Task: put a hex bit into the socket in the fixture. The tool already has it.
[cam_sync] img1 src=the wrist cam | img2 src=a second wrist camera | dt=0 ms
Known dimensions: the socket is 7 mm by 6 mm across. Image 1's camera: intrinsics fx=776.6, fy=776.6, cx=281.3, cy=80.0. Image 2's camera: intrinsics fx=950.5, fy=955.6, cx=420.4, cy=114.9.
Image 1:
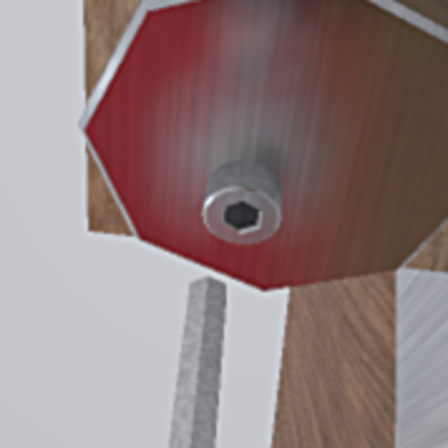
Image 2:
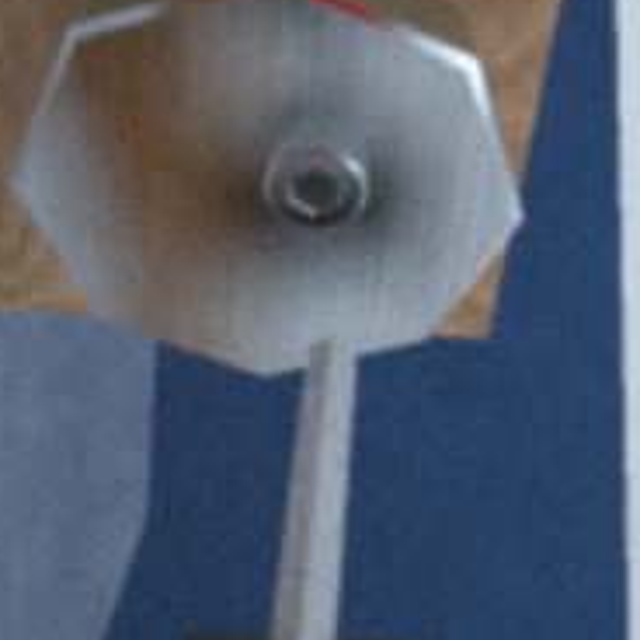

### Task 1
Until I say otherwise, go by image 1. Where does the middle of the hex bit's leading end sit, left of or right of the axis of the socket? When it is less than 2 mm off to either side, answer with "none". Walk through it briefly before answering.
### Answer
Tip at (208, 288), socket at (241, 217)
Gap along the axis ≈ 21.8 mm
Pushed straight in, it lands at (223, 188)
Its miss has a component of 21.5 px left
Scale that way ≈ 5.86 px/mm
Offset = 21.5 / 5.86 = 3.7 mm
Final answer: Left
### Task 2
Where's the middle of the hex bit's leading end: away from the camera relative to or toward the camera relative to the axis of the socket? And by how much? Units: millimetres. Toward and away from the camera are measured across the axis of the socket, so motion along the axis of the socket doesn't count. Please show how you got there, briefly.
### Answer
Image 1: tip at (208, 288), socket at (241, 217)
Image 2: tip at (332, 352), socket at (315, 192)
Let g be the gap along the axis, d the offset away from image 1's camera, and s the offset to the right in image 1
s ≈ -3.7 mm
In image 1 it looks 10.5 mm out along the axis: 0.69 g + 0.73 d + 0.01 s = 10.5
In image 2 it looks 18.3 mm out along the axis: 0.62 g - 0.78 d + 0.01 s = 18.3
Solving: g = 21.8 mm, d = -6.2 mm
Final answer: Toward, 6.2 mm
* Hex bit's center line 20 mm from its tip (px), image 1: (195, 413)
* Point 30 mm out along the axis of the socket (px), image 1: (224, 365)
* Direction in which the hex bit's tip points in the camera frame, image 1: [0.00, -0.55, 0.83]
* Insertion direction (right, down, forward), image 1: [0.04, -0.55, 0.84]
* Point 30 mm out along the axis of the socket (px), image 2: (299, 369)
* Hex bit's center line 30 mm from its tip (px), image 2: (306, 605)
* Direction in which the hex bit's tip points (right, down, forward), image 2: [0.00, -0.55, 0.83]
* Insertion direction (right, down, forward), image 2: [-0.03, -0.56, 0.83]
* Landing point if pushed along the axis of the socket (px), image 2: (339, 229)
